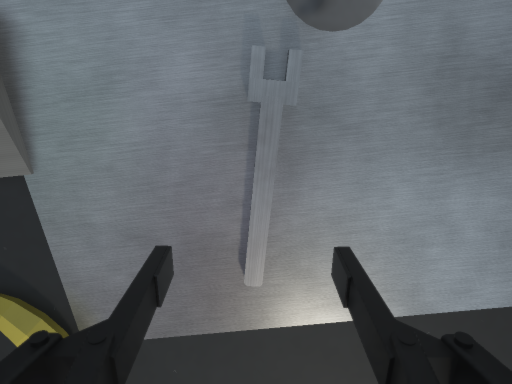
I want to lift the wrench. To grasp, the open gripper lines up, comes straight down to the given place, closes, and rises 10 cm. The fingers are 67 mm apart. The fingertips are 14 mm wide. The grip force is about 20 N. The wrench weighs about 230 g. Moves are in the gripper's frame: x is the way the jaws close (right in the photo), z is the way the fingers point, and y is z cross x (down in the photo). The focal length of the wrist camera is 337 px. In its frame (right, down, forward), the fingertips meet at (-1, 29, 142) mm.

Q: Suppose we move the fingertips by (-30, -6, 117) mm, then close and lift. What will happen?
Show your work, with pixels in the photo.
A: Open fingertips: (166, 168) and (257, 169)
Their height above the table: 6 mm
Way in: a finger hits the wrench at (258, 179).
Answer: A finger hits the wrench on the way in.

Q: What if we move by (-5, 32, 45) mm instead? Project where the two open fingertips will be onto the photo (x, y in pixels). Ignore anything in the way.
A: (185, 267) and (301, 268)

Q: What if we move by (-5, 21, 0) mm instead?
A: (165, 301) and (317, 302)
